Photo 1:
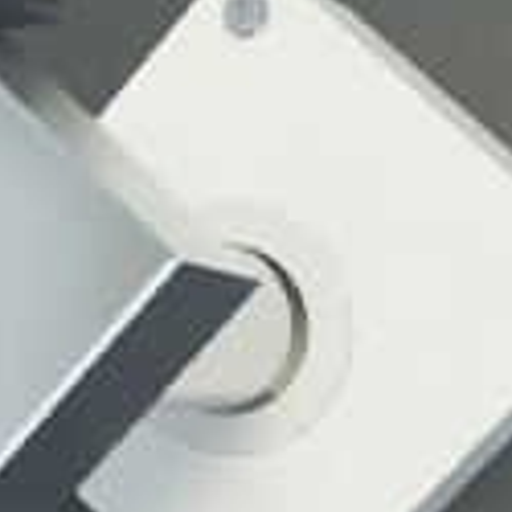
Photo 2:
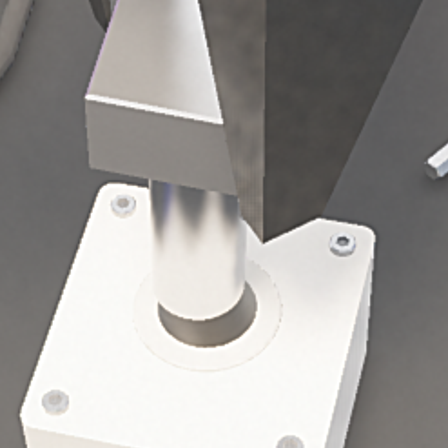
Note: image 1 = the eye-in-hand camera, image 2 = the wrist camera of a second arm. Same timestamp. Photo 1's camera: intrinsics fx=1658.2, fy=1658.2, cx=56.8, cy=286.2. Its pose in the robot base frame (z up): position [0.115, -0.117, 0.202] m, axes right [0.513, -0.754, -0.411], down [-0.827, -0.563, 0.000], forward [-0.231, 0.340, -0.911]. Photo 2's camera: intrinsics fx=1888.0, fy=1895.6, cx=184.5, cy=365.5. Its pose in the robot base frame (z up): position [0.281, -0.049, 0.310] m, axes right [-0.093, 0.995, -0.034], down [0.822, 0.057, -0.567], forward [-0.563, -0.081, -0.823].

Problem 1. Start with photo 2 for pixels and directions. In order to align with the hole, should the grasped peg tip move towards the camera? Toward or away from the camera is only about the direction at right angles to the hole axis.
No
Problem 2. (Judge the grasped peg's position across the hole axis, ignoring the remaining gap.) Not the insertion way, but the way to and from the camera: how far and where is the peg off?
1 mm too close to the camera
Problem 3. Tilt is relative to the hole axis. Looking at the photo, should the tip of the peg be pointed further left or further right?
It should be pointed further right.
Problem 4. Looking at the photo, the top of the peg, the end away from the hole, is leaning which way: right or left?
right
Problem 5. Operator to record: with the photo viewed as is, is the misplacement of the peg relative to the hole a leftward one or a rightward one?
Leftward
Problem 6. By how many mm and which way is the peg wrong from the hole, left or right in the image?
1 mm left
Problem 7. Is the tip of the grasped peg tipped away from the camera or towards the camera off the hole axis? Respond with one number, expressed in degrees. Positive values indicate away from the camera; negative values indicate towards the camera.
+4
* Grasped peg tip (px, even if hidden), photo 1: (217, 327)
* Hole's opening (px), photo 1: (224, 329)
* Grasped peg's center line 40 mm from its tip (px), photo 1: (53, 301)
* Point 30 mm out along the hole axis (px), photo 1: (117, 337)
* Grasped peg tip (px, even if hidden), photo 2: (197, 286)
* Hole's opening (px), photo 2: (207, 306)
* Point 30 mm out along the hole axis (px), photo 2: (202, 200)
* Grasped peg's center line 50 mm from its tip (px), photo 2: (199, 107)
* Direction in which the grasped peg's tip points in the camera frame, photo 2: [0.00, 0.51, 0.86]
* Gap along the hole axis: 8 mm
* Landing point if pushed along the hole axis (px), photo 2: (199, 312)
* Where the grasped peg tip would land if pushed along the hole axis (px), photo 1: (241, 325)
